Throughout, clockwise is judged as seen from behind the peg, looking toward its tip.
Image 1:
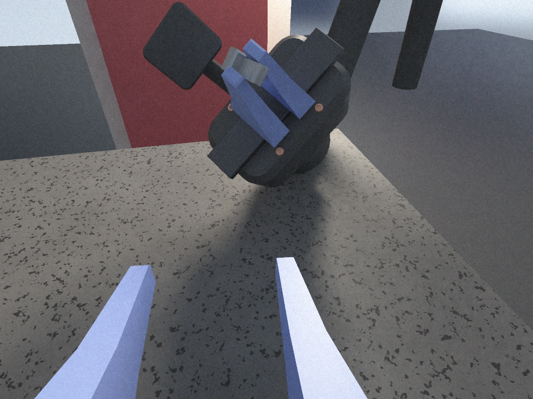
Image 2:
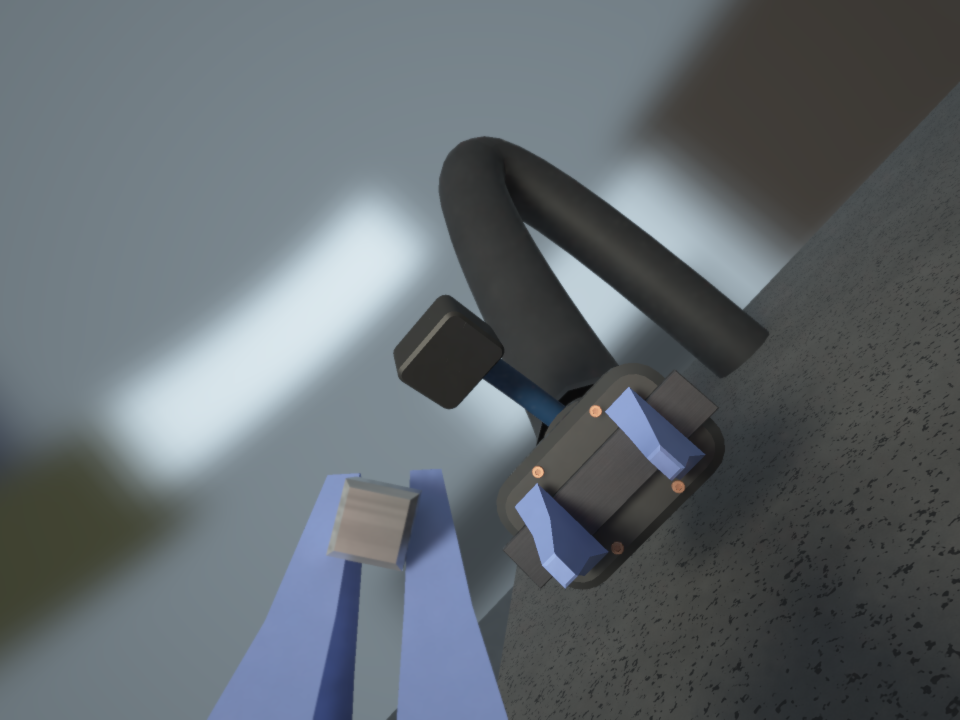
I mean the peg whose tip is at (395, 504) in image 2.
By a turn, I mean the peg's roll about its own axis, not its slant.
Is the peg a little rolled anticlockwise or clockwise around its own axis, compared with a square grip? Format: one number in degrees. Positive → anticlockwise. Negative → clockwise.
-15
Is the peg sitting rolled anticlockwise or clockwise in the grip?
Clockwise
